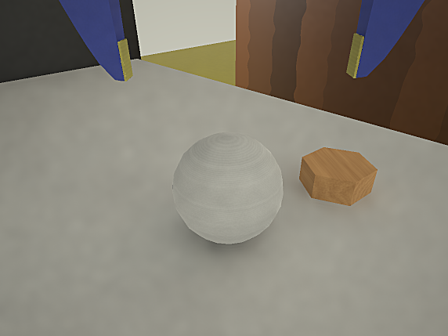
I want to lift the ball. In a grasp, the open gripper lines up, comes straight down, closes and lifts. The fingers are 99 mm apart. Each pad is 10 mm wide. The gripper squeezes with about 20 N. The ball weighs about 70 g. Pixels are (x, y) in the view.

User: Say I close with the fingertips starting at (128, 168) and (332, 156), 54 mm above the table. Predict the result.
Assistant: It slips out of the fingers as they lift.
